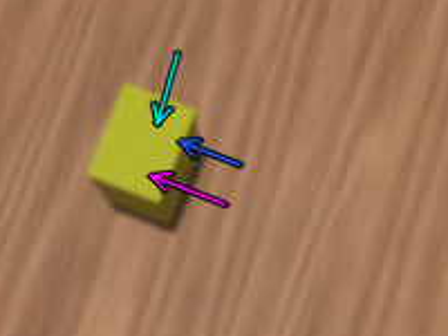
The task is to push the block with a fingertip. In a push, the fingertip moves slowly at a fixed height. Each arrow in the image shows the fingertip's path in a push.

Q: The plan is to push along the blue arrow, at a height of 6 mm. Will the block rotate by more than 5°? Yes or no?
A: Yes
